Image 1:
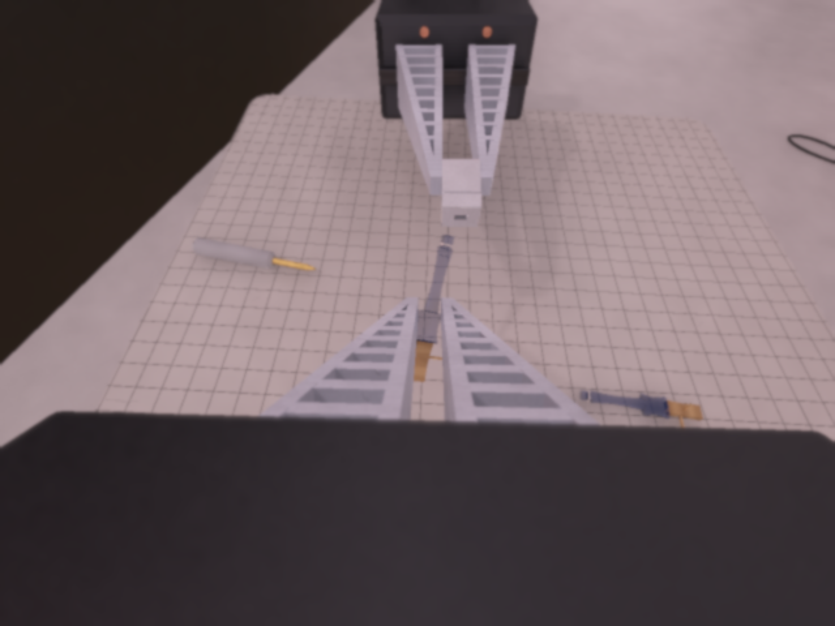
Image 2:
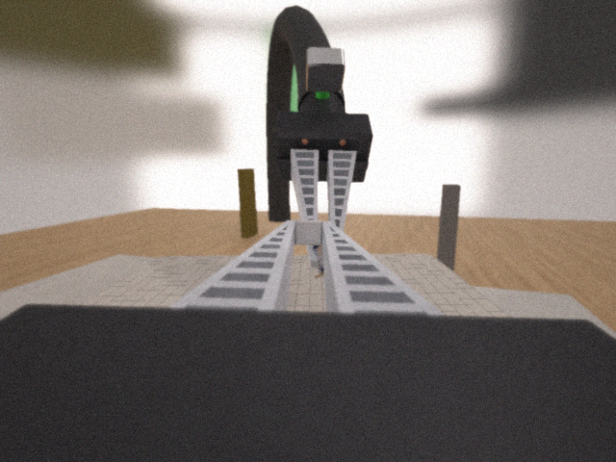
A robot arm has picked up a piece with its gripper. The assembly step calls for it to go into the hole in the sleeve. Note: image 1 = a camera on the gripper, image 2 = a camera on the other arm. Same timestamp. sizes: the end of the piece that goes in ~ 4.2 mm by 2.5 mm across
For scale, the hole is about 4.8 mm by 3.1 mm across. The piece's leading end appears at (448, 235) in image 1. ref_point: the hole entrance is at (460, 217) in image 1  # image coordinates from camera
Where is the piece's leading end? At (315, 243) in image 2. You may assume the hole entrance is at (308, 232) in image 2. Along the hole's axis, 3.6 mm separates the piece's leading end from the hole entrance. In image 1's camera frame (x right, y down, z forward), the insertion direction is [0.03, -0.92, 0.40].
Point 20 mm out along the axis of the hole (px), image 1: (461, 262)
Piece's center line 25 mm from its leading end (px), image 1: (434, 296)
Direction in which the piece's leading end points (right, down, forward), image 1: [0.22, -0.97, -0.08]
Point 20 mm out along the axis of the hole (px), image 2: (308, 231)
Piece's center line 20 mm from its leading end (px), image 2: (320, 256)
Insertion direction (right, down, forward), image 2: [0.00, 0.01, -1.00]
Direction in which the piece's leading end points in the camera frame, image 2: [-0.20, -0.45, -0.87]
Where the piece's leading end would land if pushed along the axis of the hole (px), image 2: (315, 244)
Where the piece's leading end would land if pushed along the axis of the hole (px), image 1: (448, 228)

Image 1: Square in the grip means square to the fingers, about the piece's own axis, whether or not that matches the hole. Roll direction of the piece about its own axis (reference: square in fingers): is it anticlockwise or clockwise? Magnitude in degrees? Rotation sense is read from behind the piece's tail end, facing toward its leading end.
Can't tell exactly from this view: somewhere between 58 degrees clockwise and 25 degrees clockwise. I'd look again from closer, or from another side.

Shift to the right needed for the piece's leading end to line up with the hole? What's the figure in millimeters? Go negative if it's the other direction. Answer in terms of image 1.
4.8

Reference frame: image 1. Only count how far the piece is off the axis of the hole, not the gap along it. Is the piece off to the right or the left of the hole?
It's off to the left.

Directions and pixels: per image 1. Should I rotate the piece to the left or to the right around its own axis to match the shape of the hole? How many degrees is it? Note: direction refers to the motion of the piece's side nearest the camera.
Unclear from this view: probably between 57 degrees left and 23 degrees left. I'd look again from closer, or from another side.

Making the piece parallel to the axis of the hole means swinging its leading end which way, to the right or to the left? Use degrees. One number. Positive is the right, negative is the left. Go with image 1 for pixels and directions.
-14

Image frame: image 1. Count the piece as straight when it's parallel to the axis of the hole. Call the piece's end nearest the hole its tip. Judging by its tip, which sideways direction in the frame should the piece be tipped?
Left

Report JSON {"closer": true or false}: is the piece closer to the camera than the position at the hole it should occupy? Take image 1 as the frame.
{"closer": false}

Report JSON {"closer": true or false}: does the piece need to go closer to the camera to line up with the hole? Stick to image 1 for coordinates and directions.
{"closer": true}

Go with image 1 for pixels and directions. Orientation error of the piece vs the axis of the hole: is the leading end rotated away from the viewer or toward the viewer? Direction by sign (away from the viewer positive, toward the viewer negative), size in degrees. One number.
-27

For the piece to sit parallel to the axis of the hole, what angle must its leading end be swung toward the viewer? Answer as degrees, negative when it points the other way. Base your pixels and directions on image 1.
-27
